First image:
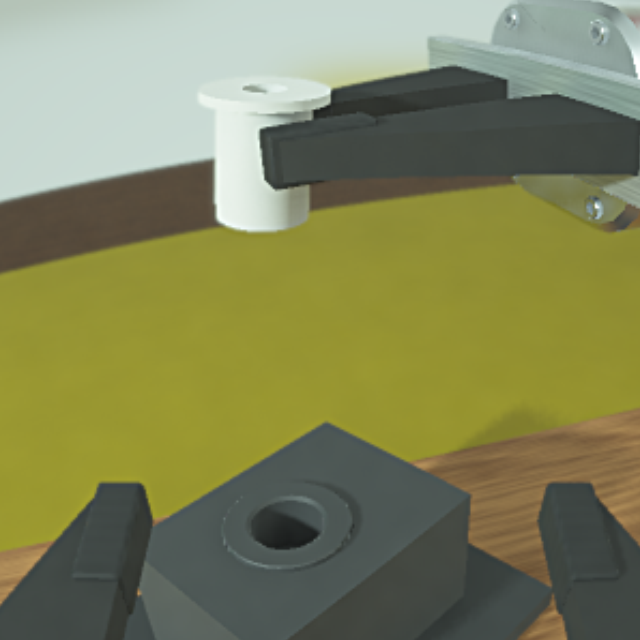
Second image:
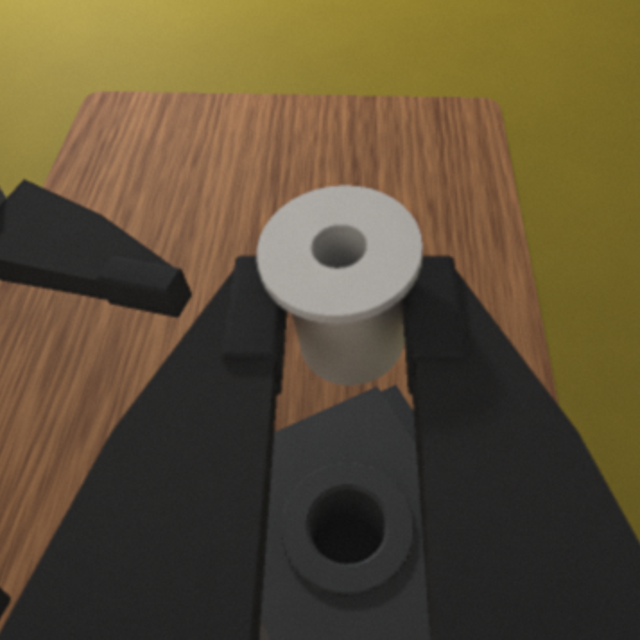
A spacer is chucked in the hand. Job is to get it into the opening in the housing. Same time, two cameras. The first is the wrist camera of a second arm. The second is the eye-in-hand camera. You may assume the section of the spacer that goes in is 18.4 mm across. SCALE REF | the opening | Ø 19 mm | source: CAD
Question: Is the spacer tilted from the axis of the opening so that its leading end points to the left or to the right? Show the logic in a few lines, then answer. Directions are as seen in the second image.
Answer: Leading end at [351, 338]
20 mm back along its center line: [342, 269]
If it were straight, that would be at [352, 260]
The difference has a component of 10.1 px to the left
At about 6.38 px/mm, that's 10.1 / 6.38 = 1.6 mm
Its tail end leans asin(1.6 / 20) = 5° that way, so its leading end points to the right
=> Right

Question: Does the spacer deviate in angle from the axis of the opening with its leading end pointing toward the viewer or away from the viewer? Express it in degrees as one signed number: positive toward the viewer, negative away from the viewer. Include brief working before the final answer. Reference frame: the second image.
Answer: Leading end at [351, 338]
20 mm back along its center line: [342, 269]
If it were straight, that would be at [352, 260]
The difference has a component of 8.2 px toward the viewer
At about 4.73 px/mm, that's 8.2 / 4.73 = 1.7 mm
Its tail end leans asin(1.7 / 20) = 5° that way, so its leading end points away from the viewer
=> -5

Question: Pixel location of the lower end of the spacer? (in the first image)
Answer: [262, 214]

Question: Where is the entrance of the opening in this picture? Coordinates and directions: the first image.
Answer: [286, 521]

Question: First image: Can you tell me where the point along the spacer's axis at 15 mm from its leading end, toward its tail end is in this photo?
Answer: [263, 142]

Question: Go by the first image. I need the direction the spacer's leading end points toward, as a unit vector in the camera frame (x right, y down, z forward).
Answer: [-0.06, 0.79, 0.61]

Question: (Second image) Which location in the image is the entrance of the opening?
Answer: [347, 523]

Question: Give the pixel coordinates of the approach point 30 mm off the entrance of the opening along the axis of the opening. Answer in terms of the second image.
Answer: [347, 464]

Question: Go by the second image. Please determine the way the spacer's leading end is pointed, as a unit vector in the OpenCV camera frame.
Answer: [0.08, 0.66, 0.75]

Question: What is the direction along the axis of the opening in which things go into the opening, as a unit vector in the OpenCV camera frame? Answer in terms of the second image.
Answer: [0.00, 0.72, 0.69]

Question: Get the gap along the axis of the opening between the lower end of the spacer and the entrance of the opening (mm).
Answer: 79.1 mm

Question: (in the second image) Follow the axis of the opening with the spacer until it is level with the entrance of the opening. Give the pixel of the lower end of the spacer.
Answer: [349, 533]

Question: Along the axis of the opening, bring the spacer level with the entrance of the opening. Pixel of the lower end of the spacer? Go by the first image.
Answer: [295, 517]
